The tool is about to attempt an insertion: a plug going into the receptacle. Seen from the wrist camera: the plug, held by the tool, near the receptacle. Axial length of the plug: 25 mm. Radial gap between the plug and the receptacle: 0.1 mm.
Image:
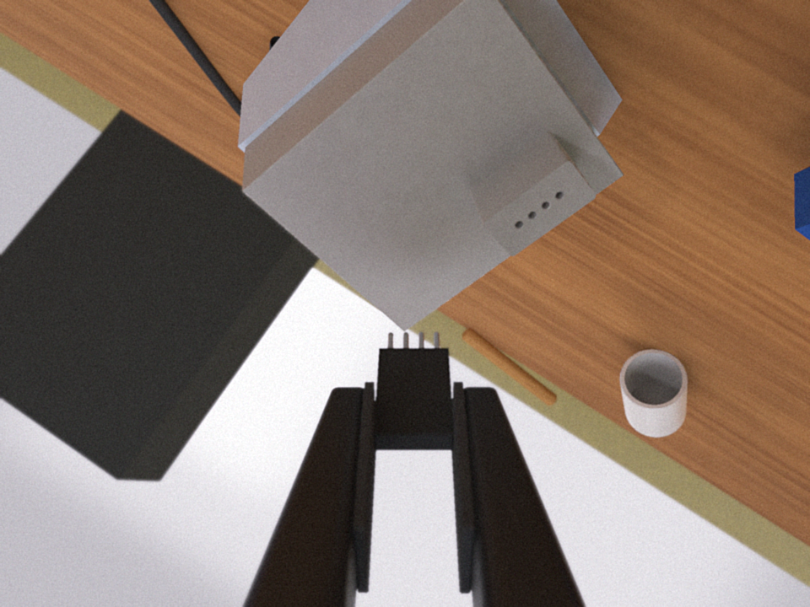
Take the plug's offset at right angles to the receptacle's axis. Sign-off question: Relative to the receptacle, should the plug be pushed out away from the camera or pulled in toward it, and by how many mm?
In toward the camera, 13.0 mm
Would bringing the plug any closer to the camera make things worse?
No
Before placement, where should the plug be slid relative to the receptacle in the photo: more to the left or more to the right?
It should be slid more to the right.
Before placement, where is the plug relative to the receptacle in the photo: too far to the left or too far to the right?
It's too far to the left.
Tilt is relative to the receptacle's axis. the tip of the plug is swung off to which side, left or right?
right
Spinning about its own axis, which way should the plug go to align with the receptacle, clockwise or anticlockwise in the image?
It should go anticlockwise.
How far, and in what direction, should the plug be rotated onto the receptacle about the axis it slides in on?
39 degrees counterclockwise
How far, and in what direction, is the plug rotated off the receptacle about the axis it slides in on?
39 degrees clockwise
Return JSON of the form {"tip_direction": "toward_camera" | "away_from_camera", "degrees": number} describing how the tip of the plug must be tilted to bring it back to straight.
{"tip_direction": "toward_camera", "degrees": 5}
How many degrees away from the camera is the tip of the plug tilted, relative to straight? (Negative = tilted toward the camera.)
5°
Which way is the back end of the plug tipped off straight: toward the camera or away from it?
The back end is tipped toward the camera.
